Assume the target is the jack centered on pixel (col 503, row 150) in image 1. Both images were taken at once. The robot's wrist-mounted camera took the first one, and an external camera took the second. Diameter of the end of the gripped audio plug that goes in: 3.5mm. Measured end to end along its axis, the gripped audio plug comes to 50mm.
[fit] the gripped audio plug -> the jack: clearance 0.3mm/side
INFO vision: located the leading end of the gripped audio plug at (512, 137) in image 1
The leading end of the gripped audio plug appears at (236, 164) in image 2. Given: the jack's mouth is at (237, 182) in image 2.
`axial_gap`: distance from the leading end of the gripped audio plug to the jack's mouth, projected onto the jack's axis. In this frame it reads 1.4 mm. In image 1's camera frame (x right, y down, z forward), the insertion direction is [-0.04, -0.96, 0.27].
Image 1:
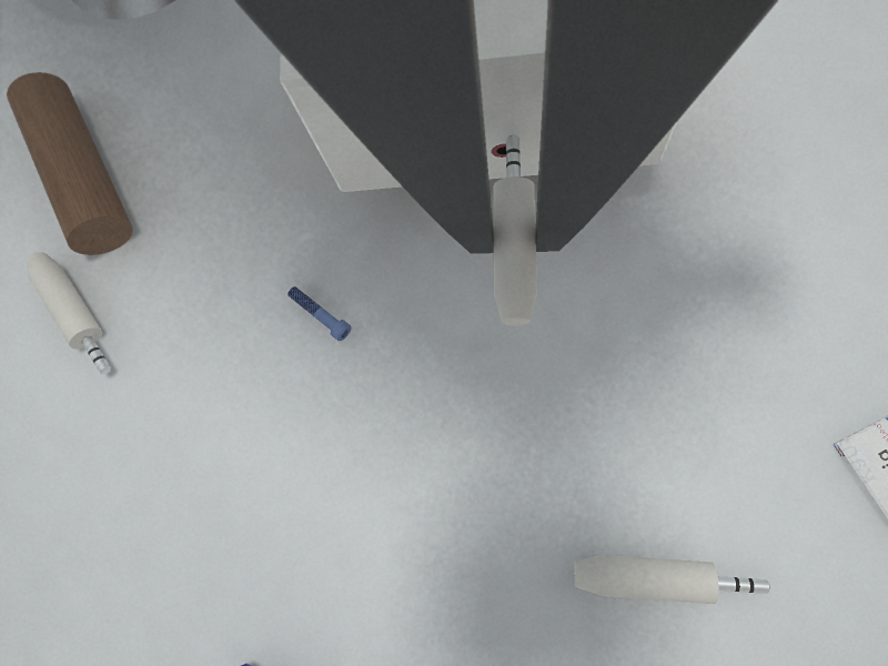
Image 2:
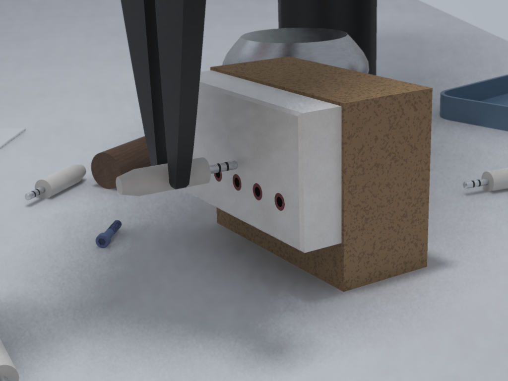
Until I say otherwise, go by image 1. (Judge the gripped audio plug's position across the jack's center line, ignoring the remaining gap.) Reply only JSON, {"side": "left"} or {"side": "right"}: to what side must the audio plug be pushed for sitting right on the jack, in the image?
{"side": "left"}
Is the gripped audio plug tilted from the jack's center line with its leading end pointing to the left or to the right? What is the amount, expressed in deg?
Right, 3.0°
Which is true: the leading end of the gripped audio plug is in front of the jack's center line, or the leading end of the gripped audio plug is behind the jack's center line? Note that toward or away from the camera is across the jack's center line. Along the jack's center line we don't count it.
In front
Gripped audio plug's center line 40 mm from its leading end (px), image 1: (515, 283)
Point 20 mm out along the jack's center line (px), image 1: (508, 218)
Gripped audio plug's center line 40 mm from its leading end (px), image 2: (143, 181)
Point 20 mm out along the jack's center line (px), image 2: (193, 191)
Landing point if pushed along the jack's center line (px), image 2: (239, 164)
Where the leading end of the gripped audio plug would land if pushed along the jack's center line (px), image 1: (512, 132)
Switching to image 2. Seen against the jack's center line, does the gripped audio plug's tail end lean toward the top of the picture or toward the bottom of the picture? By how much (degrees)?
Up, 1.0°
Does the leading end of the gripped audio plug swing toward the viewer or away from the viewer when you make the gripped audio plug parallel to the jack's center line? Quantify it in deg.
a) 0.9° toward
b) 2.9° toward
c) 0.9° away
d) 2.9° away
d
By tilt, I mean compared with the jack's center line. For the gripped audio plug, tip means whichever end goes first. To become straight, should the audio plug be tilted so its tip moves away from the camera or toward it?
It should be tilted so its tip moves away from the camera.
